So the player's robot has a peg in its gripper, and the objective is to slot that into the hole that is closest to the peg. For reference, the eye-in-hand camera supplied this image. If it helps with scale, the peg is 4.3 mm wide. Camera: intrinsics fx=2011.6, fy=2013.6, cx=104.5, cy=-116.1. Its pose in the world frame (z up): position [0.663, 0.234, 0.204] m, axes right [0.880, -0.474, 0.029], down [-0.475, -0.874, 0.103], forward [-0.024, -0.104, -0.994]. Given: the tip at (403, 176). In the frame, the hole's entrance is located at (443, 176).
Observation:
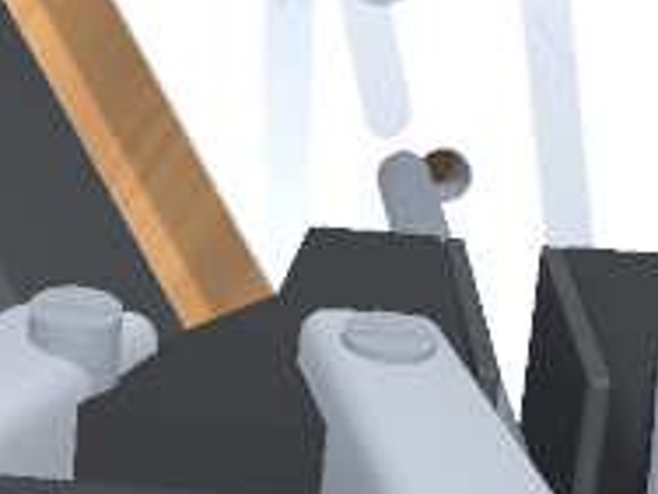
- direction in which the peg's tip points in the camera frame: [0.05, -0.17, 0.98]

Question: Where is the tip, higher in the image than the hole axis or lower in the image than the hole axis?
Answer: higher

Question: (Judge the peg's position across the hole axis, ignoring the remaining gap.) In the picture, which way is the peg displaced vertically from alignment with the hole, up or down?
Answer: Up

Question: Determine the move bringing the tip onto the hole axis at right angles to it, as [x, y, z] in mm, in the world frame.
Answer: [3.2, -3.0, 0.0]

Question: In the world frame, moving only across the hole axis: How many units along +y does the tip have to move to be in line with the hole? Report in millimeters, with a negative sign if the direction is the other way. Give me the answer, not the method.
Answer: -3.0
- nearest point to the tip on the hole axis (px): (454, 189)
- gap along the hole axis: 4.4 mm
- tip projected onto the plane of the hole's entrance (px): (394, 163)
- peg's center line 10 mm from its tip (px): (415, 216)

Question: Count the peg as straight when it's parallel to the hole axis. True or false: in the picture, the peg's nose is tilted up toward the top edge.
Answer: True

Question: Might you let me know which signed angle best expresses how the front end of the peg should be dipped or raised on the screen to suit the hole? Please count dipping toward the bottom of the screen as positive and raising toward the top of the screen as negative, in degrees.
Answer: +3.7°

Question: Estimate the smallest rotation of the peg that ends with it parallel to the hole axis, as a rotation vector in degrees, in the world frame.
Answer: [-1, 6, 0]

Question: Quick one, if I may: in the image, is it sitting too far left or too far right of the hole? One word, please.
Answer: left

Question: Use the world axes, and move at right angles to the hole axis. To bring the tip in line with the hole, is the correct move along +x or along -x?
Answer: +x

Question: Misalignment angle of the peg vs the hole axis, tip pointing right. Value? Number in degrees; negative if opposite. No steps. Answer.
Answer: 4.6

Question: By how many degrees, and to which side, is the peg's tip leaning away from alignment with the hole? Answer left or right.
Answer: 4.6 degrees, right
